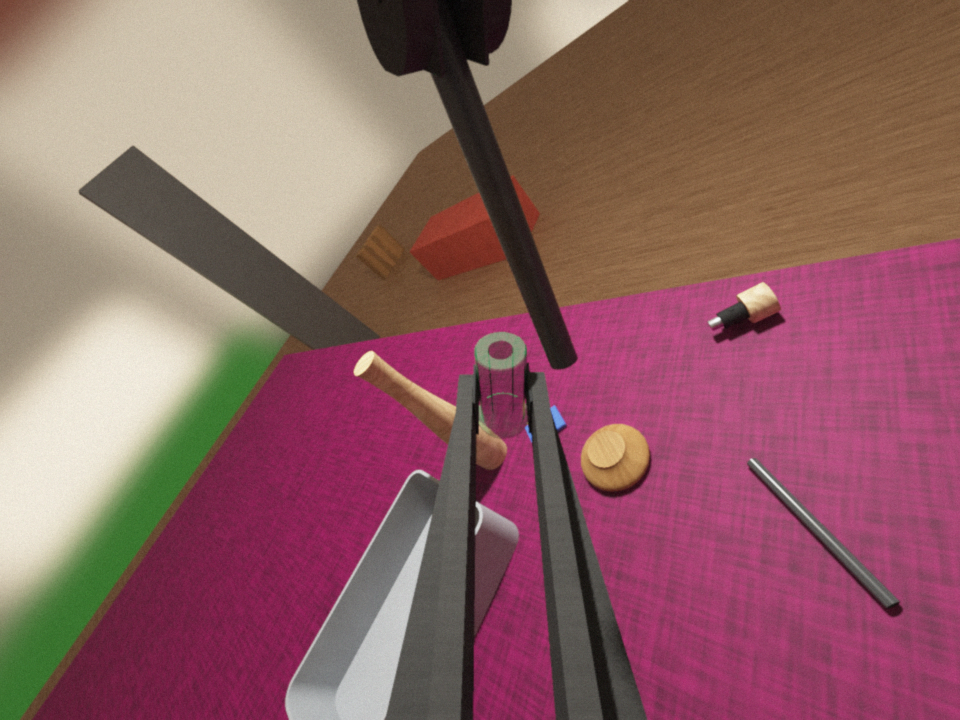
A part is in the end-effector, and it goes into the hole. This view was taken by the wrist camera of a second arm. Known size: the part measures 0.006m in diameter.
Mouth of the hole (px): [500, 349]
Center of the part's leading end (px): [564, 361]
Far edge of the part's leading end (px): [565, 354]
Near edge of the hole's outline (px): [499, 359]
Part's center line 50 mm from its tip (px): [464, 106]
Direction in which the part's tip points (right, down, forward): [0.41, 0.82, 0.40]
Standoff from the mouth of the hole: 16.9 mm
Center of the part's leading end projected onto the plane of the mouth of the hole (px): [557, 406]
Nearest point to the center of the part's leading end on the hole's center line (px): [498, 303]
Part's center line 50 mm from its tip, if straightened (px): [605, 82]
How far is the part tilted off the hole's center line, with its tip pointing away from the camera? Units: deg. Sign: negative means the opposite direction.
-20
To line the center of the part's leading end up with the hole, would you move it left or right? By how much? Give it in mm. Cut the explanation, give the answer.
Left, 15.2 mm
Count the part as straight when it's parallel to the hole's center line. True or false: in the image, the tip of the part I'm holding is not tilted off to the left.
True
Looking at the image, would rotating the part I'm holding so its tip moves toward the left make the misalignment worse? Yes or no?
No
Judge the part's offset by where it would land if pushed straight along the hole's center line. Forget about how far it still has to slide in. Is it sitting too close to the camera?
Yes
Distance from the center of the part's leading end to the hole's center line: 23.4 mm
